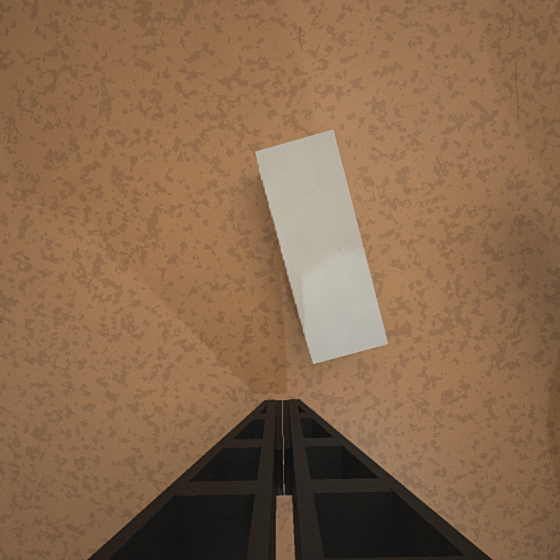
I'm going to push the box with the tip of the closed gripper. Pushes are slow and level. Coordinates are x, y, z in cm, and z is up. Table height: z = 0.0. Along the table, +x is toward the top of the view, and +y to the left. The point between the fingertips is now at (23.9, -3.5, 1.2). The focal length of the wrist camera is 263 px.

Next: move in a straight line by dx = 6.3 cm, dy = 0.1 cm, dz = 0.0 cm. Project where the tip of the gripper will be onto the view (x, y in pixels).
(279, 258)

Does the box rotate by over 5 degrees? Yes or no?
No

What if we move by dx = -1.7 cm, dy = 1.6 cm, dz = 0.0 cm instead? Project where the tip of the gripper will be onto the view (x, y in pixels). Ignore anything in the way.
(241, 458)

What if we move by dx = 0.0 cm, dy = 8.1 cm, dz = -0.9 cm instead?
(94, 406)
